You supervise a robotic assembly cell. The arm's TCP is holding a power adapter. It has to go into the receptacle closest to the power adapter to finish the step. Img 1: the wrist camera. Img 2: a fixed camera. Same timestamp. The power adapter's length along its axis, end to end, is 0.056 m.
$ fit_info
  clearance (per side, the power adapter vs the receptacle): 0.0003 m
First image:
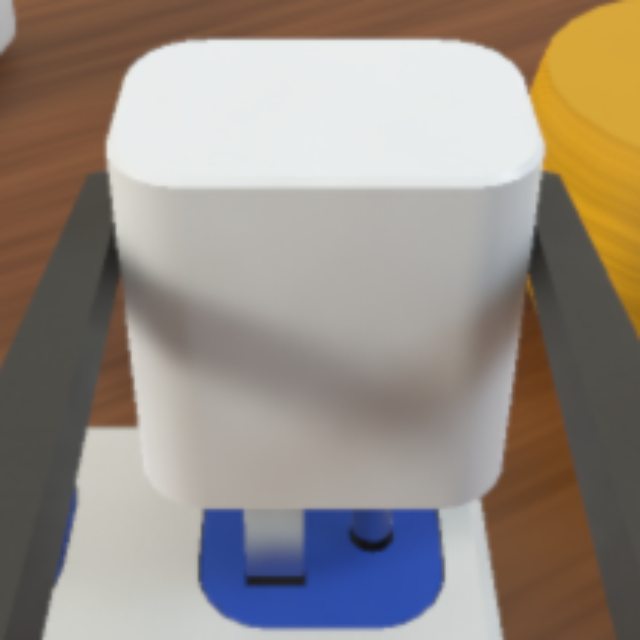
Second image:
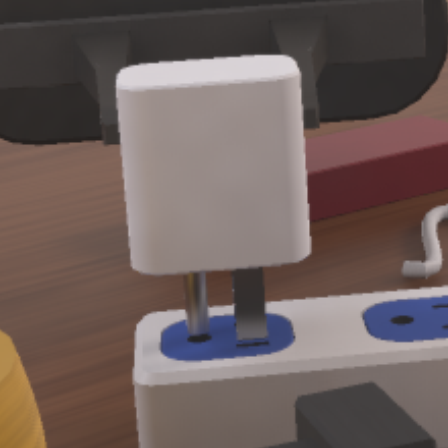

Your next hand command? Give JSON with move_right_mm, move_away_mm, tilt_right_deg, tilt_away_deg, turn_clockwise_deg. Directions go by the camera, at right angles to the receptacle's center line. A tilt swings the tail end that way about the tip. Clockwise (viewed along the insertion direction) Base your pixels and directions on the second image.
{"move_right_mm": 0.0, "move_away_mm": 0.0, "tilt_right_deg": 0, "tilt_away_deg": 0, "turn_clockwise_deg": 0}

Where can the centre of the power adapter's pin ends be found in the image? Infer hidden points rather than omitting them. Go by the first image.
[321, 527]

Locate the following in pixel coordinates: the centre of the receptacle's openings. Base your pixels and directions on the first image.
[321, 534]

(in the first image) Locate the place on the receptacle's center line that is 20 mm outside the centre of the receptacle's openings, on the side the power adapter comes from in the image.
[322, 410]

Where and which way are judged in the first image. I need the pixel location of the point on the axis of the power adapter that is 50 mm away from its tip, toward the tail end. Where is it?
[323, 162]

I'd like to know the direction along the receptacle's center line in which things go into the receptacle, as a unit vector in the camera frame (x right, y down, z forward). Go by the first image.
[0.00, 0.82, 0.57]

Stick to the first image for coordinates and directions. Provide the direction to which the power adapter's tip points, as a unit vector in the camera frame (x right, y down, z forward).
[0.00, 0.82, 0.57]

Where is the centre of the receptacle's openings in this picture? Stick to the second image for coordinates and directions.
[227, 335]

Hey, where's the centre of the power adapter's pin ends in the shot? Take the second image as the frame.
[226, 330]

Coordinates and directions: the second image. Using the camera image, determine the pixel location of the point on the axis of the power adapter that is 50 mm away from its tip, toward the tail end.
[209, 99]

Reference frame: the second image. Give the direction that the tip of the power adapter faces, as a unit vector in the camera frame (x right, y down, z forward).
[0.06, 0.98, 0.21]

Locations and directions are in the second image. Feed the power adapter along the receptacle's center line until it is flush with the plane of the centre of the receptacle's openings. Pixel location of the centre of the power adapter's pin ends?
[227, 335]

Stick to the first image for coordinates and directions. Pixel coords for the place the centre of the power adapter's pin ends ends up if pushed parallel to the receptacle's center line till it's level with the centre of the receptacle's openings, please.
[321, 534]
